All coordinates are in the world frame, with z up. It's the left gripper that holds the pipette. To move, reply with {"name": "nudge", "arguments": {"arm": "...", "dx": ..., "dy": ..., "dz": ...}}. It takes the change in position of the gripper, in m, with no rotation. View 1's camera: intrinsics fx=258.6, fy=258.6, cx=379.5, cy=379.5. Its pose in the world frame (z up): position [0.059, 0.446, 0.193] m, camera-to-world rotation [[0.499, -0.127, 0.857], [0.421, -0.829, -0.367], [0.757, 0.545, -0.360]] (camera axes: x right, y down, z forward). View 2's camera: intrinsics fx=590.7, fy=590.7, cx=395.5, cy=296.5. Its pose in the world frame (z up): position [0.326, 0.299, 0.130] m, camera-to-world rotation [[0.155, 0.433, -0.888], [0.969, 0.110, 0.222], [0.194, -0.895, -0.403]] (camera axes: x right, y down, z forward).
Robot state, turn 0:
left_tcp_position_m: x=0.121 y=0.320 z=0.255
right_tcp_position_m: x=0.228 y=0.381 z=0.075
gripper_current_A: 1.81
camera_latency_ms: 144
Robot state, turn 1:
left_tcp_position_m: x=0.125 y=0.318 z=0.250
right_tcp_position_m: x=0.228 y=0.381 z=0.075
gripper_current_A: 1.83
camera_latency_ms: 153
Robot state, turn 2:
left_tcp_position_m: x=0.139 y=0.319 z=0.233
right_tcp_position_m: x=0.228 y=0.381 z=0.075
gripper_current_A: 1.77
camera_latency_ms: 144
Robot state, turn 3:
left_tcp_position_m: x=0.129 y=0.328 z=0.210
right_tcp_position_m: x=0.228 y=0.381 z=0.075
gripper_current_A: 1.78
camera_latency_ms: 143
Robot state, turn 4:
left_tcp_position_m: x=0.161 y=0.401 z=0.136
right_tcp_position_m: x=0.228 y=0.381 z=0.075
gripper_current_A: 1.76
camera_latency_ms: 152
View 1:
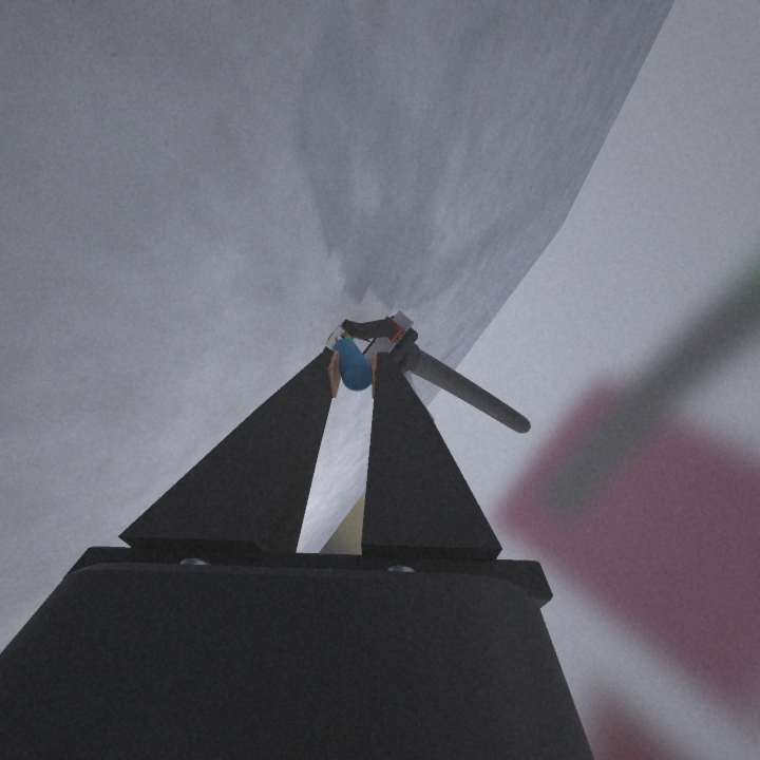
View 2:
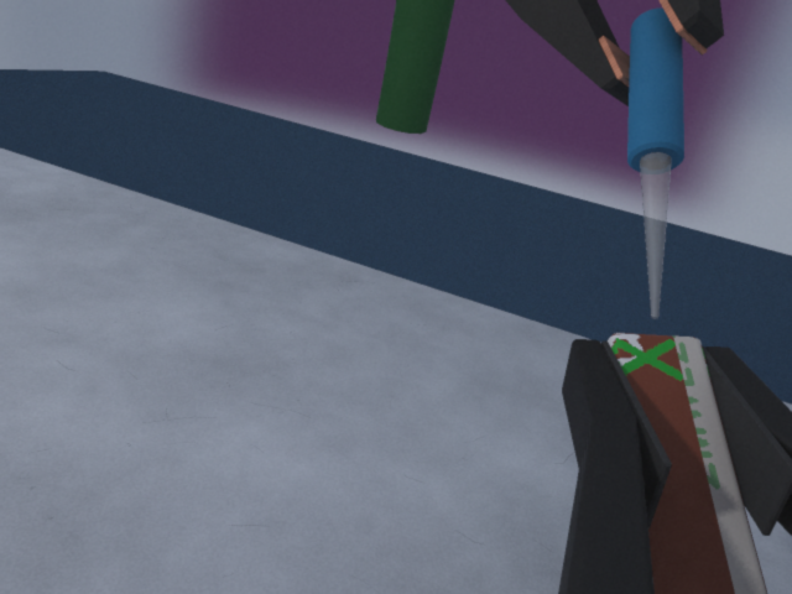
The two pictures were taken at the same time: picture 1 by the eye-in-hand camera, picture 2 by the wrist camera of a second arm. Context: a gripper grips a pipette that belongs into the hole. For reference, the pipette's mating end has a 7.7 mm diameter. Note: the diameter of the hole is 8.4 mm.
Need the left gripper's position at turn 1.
x=0.125 y=0.318 z=0.250
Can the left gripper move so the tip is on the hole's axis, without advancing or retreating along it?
{"name": "nudge", "arguments": {"arm": "left", "dx": 0.001, "dy": -0.006, "dz": 0.002}}
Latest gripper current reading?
1.76 A
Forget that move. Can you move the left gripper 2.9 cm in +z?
{"name": "nudge", "arguments": {"arm": "left", "dx": 0.000, "dy": 0.000, "dz": 0.029}}
